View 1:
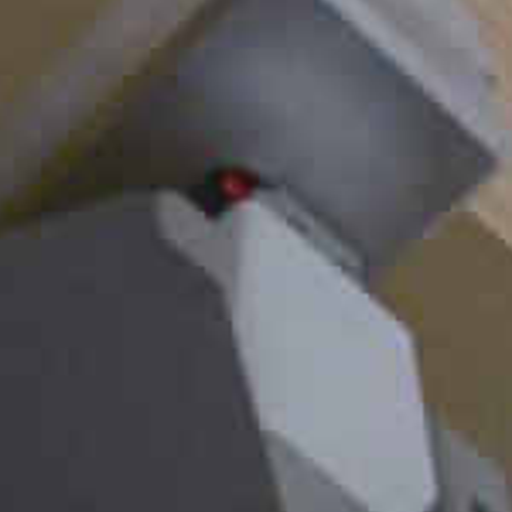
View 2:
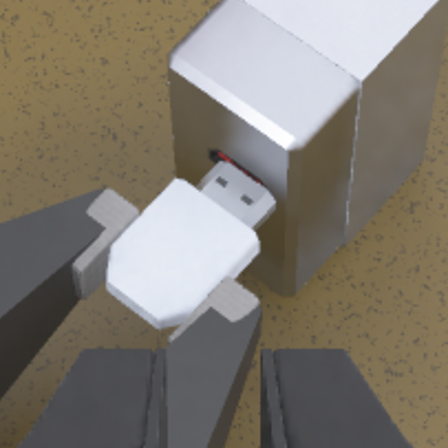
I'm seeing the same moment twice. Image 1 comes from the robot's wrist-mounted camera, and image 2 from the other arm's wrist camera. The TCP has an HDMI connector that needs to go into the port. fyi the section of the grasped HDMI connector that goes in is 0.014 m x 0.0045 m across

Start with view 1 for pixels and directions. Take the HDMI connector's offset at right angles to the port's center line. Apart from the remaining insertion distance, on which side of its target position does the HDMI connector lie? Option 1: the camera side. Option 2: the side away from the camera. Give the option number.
2

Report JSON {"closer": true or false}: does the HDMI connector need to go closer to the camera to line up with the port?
{"closer": true}

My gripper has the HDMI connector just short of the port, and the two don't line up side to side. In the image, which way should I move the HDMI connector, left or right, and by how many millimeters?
Left, 3 mm
